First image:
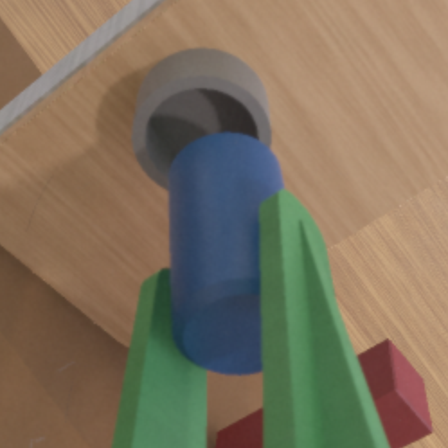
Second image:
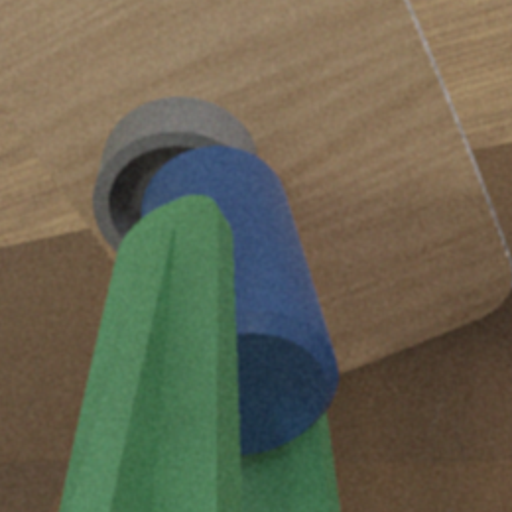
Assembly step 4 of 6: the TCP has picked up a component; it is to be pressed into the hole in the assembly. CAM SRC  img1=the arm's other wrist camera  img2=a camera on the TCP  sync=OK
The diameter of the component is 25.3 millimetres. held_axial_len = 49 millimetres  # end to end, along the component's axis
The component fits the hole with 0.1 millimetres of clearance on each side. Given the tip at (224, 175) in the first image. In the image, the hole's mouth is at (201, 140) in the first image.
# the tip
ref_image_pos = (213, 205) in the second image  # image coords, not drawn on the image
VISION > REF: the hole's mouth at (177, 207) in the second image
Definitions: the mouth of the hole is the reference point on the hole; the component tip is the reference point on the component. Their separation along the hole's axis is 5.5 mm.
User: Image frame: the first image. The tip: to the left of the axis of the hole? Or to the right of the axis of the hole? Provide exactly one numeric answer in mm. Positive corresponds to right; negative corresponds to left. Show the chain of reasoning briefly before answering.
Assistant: Tip at (224, 175), hole at (201, 140)
Gap along the axis ≈ 5.5 mm
Pushed straight in, it lands at (224, 162)
Its miss has a component of 22.4 px right
Scale that way ≈ 4.43 px/mm
Offset = 22.4 / 4.43 = 5.1 mm
Final answer: 5.1
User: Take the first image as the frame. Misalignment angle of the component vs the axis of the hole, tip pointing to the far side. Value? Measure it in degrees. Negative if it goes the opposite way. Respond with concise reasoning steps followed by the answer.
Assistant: If it were straight, the component would be seen about 32° from end-on
It's seen about 36° from end-on
Its back end leans 36 - 32 = 4° to the far side, so its tip points to the near side
Final answer: -4
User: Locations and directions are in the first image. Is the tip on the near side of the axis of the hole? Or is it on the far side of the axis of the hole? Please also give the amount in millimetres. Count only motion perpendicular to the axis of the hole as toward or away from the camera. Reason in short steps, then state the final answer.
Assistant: The first image: tip at (224, 175), hole at (201, 140)
The second image: tip at (213, 205), hole at (177, 207)
Let g be the gap along the axis, d the offset away from the first image's camera, and s the offset to the right in the first image
s ≈ 5.1 mm
In the first image it looks 7.6 mm out along the axis: 0.49 g + 0.87 d - 0.02 s = 7.6
In the second image it looks 6.3 mm across the axis (right is positive): 0.99 d + 0.12 s = 6.3
Solving: g = 5.5 mm, d = 5.7 mm
Final answer: 5.7 mm to the far side
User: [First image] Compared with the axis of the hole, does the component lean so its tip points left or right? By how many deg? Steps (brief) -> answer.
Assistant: Tip at (224, 175)
30 mm back along its center line: (234, 265)
If it were straight, that would be at (225, 257)
The difference has a component of 9.0 px right
At about 5.11 px/mm, that's 9.0 / 5.11 = 1.8 mm
Its back end leans asin(1.8 / 30) = 3° that way, so its tip points left
Final answer: 3° left
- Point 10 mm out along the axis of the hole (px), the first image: (201, 163)
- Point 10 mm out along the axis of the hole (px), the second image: (175, 238)
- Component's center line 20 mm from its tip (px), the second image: (223, 269)
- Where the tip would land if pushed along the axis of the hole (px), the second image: (213, 189)
